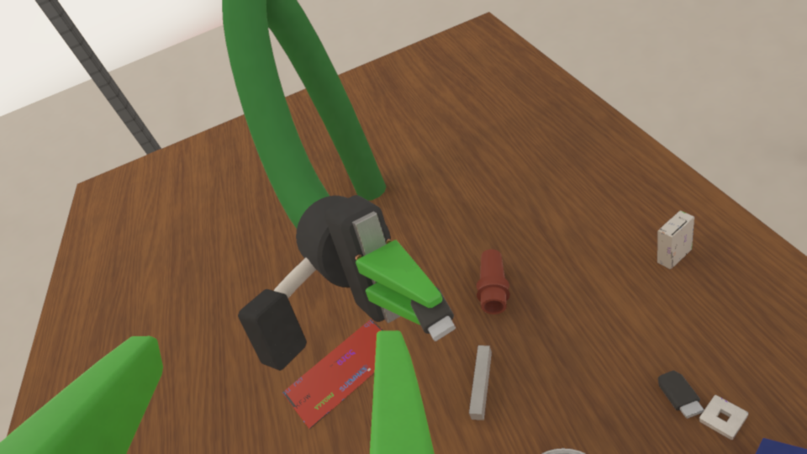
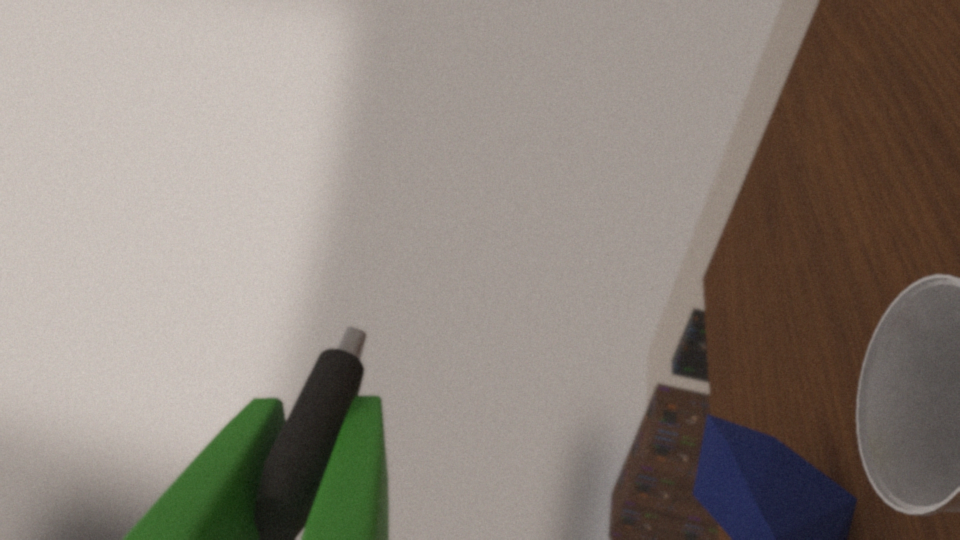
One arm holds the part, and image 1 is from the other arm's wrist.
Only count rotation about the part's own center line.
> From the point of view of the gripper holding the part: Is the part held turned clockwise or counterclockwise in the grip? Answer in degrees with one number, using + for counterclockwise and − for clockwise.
-16
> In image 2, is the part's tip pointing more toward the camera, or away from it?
Away
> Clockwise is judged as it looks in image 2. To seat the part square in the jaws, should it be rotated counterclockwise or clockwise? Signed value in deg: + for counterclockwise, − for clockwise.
16
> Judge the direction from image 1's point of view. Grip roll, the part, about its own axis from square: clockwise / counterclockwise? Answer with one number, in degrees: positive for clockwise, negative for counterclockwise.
-16
